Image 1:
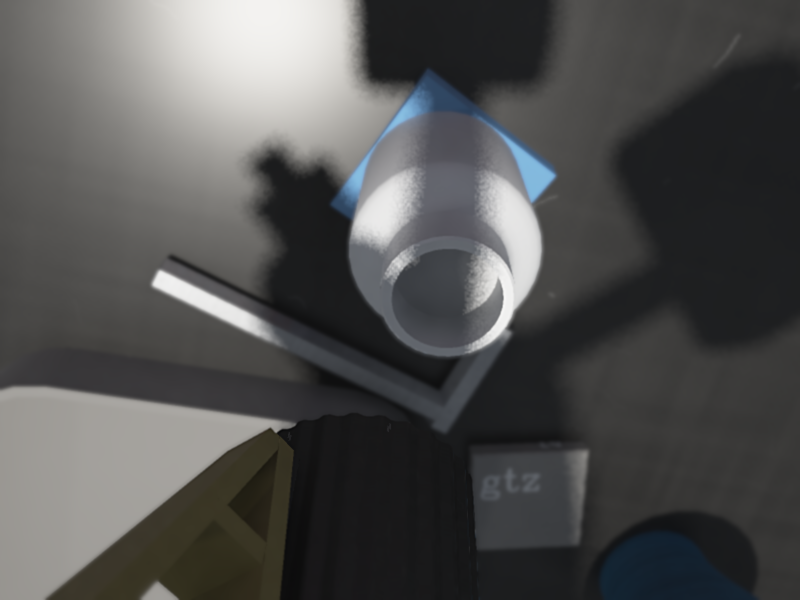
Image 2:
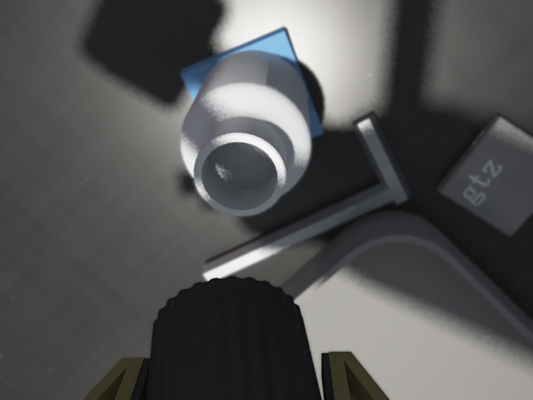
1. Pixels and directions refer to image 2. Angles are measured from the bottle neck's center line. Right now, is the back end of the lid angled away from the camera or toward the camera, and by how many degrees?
Away from the camera, 4 degrees
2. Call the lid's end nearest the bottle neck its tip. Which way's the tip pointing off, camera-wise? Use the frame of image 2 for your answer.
Toward the camera.
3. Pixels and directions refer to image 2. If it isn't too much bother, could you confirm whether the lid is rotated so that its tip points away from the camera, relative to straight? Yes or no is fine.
No
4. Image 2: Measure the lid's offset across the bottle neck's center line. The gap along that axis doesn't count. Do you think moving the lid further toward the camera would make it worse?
No
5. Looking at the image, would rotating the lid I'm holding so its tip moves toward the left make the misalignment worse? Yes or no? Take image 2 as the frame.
Yes
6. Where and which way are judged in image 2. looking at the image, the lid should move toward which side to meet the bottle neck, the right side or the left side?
the left side
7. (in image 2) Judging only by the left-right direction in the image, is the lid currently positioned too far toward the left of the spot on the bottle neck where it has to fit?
No
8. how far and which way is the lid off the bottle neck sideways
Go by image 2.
4 mm right
